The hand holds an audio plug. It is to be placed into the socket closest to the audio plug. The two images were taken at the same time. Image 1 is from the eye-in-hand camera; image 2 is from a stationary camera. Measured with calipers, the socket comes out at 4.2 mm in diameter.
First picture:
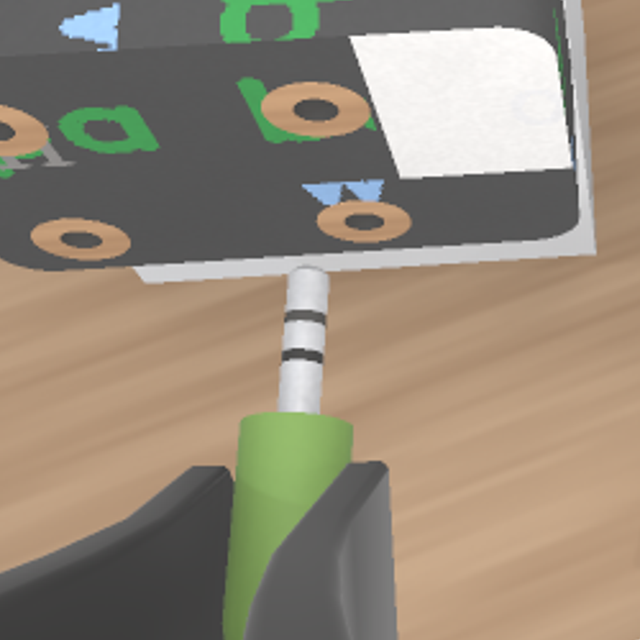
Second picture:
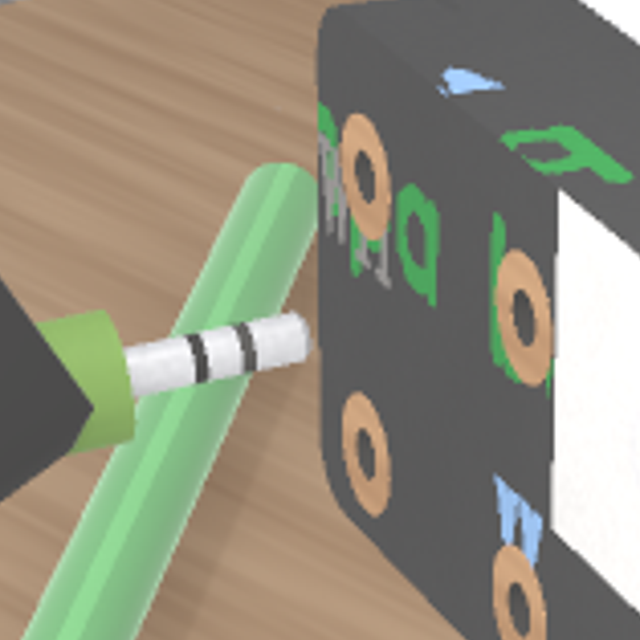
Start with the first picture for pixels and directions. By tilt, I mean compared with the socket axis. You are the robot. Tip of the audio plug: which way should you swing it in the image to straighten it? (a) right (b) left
b
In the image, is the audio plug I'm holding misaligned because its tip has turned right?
Yes
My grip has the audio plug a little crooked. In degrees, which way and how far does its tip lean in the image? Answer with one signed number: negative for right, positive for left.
-3°
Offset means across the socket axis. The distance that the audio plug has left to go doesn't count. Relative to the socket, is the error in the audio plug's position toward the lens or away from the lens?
Toward the lens
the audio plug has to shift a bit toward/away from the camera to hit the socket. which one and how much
away, 1 mm
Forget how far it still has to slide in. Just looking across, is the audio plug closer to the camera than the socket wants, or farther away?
closer
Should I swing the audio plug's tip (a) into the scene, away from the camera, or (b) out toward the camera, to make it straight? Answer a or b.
a
